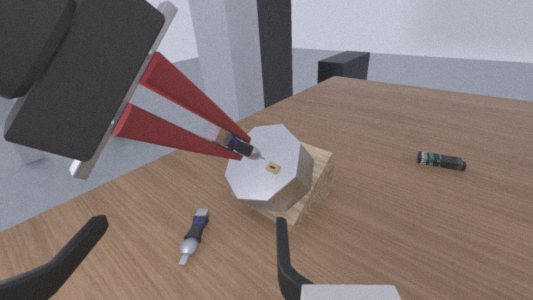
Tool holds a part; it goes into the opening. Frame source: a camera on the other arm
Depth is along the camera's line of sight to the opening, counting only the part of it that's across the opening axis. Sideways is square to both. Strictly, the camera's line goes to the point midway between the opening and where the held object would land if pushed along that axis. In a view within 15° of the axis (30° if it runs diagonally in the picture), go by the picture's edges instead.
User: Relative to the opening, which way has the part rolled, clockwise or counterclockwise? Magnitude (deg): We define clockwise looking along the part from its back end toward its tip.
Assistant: Unclear from this view: somewhere between 31 degrees clockwise and 11 degrees counterclockwise. I'd look again from closer, or from another side.
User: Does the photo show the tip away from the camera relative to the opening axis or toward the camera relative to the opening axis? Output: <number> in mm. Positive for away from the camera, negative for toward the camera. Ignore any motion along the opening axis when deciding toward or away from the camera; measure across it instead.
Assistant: -2.7
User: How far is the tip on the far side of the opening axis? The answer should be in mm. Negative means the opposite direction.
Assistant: -2.7
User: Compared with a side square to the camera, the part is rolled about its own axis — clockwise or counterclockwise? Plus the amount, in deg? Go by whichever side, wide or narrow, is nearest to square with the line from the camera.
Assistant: Can't tell exactly from this view: somewhere between 12 degrees clockwise and 30 degrees counterclockwise. A closer look or another angle would help.
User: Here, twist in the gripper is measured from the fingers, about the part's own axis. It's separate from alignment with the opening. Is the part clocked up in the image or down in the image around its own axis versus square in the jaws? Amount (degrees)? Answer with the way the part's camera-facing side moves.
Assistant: Can't tell exactly from this view: probably between 23 degrees up and 19 degrees down. A closer look or another angle would help.
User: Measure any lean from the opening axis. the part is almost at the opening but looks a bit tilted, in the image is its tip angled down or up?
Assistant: its tip is angled up.
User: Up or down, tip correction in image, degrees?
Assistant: Down 8°
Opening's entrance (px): (272, 167)
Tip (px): (263, 158)
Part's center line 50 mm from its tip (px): (220, 136)
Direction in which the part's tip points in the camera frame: [0.53, 0.32, 0.78]
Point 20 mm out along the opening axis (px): (261, 157)
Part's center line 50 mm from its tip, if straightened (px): (226, 126)
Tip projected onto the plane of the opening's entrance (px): (274, 168)
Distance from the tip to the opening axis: 2.8 mm
